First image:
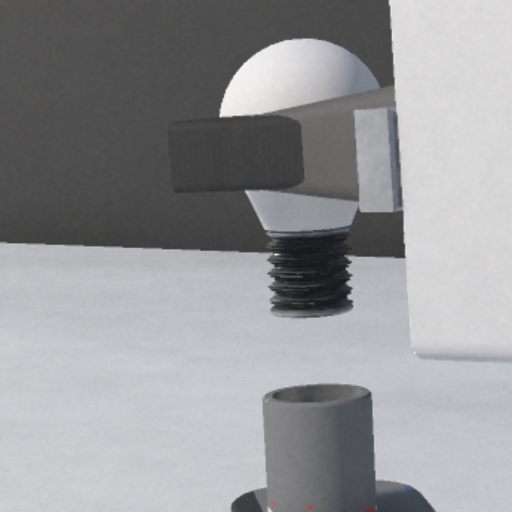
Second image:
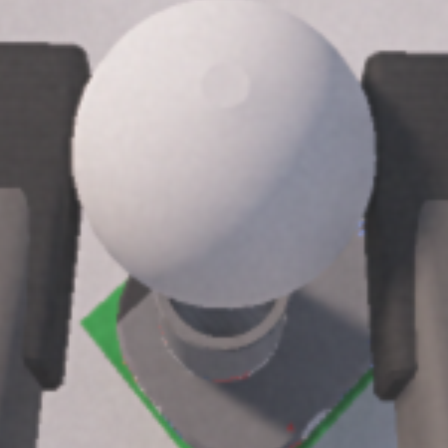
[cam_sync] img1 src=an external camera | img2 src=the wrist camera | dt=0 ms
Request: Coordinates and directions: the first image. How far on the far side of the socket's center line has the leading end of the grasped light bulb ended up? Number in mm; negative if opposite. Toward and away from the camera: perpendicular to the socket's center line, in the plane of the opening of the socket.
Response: -0.2

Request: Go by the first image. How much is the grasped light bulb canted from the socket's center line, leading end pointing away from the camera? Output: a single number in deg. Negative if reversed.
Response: -0.1
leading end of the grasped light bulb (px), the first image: x=311, y=311
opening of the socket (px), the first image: x=316, y=393
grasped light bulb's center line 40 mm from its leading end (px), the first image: x=300, y=62
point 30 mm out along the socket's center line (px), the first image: x=307, y=211
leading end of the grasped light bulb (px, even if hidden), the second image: x=221, y=245
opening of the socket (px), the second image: x=222, y=276
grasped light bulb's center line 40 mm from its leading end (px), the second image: x=225, y=103
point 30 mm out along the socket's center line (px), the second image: x=225, y=198
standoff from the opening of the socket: 13.6 mm
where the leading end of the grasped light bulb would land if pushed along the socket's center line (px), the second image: x=220, y=276
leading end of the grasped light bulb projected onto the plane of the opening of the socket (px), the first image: x=315, y=393
